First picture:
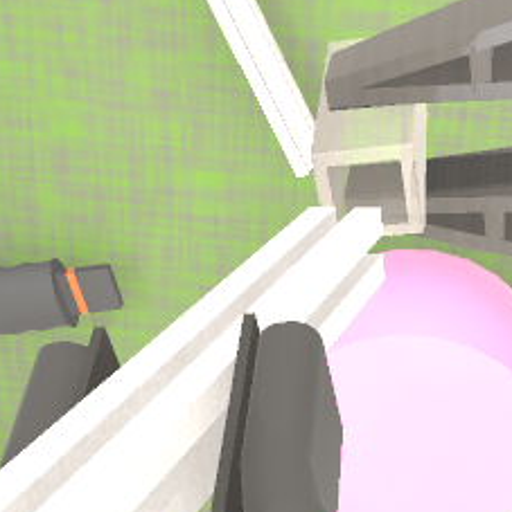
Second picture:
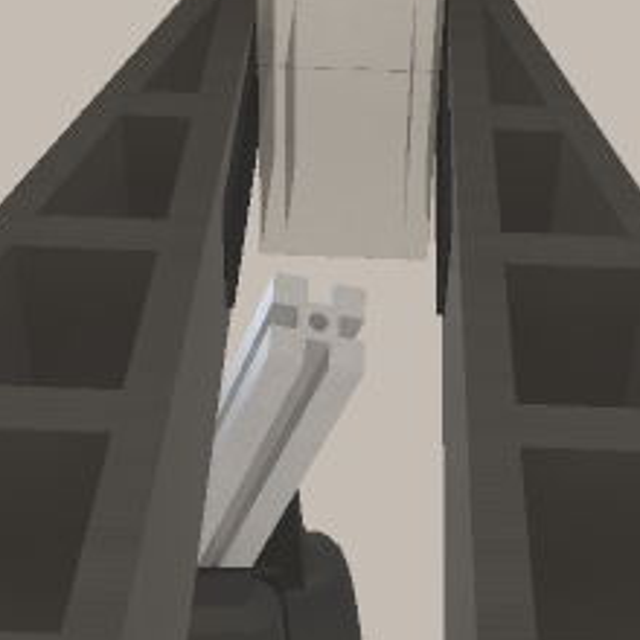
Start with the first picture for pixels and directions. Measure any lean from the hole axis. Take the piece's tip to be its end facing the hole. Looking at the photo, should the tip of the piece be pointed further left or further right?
It should be pointed further left.

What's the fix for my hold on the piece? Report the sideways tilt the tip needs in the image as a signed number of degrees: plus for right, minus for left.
-14°

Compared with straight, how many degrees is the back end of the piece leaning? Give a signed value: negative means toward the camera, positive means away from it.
-14°

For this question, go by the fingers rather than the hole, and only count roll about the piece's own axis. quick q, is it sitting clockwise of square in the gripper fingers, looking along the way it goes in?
yes

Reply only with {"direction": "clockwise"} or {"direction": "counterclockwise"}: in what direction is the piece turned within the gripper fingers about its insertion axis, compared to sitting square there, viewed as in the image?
{"direction": "clockwise"}

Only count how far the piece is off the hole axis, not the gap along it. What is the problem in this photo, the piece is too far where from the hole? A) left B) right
A

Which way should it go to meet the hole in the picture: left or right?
Right

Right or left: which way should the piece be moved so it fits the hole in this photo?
right

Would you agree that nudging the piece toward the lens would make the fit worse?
Yes
